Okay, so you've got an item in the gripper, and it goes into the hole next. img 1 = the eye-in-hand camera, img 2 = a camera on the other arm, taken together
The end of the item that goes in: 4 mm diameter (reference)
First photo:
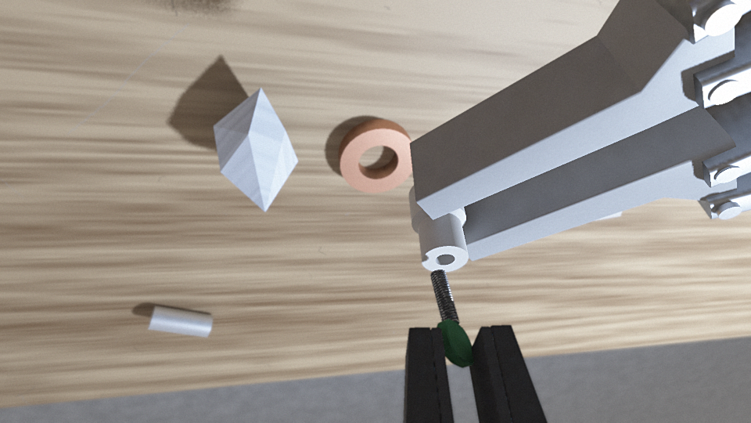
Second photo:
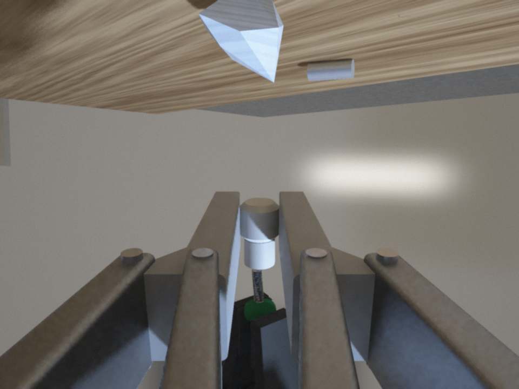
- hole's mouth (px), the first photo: (445, 259)
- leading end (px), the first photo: (437, 273)
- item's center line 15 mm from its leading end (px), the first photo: (453, 332)
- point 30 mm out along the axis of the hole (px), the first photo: (465, 386)
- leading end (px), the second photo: (256, 269)
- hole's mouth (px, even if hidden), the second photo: (259, 262)
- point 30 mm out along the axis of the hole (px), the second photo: (259, 331)
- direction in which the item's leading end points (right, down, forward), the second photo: [-0.08, -0.98, -0.20]
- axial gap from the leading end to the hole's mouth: 3.7 mm
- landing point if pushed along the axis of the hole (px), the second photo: (256, 260)
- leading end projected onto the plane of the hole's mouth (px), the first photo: (435, 260)
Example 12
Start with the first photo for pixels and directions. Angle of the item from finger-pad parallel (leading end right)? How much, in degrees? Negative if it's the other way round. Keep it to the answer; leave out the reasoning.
-6
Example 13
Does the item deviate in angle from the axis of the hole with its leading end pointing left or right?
left
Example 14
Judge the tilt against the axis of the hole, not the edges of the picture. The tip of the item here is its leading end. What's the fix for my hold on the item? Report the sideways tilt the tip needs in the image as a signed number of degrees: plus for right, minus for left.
6°
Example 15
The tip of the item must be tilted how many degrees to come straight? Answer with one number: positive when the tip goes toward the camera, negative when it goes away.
-2°
